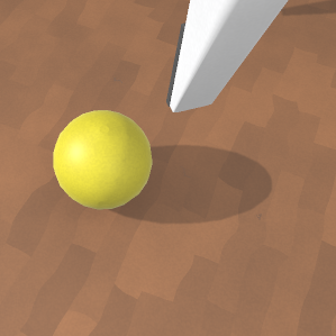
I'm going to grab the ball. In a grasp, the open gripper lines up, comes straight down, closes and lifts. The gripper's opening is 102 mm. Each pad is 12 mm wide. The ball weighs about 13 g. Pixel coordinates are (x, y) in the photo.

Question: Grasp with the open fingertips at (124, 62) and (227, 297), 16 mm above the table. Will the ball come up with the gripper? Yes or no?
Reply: No
